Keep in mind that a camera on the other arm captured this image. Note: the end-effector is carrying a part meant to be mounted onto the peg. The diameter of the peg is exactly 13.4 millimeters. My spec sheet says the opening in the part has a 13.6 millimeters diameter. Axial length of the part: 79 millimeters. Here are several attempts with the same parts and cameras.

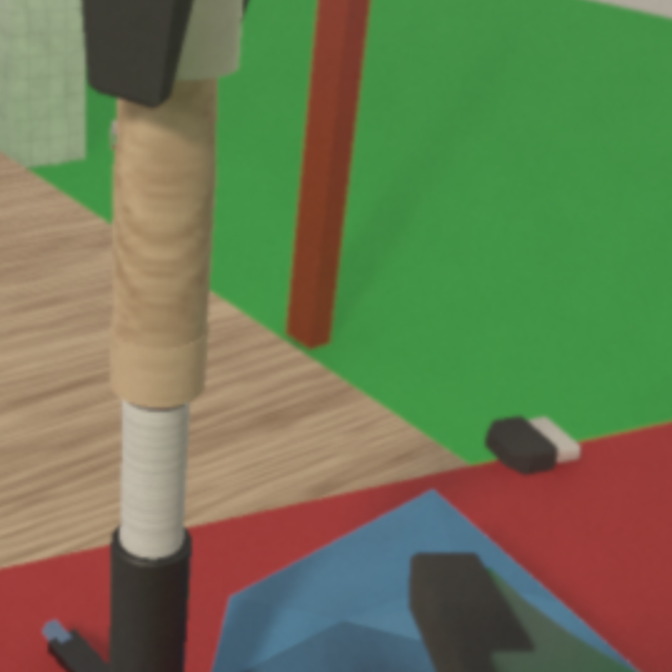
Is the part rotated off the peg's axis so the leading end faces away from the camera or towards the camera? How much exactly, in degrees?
0°
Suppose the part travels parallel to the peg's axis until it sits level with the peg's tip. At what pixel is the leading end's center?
[157, 395]
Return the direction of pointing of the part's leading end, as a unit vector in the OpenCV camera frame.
[-0.05, 0.88, 0.47]

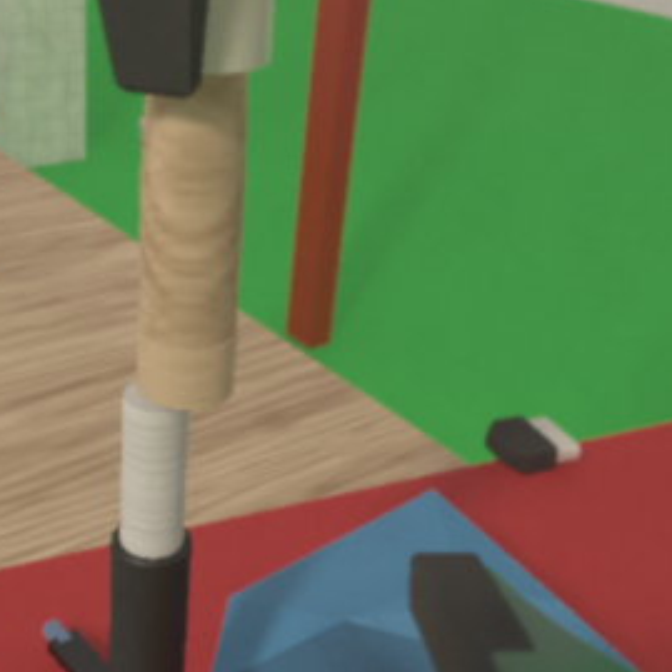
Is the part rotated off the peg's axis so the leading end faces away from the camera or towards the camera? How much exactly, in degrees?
0°
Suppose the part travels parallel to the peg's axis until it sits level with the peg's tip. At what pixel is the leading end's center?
[184, 407]
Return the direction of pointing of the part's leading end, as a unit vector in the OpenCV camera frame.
[-0.04, 0.89, 0.46]
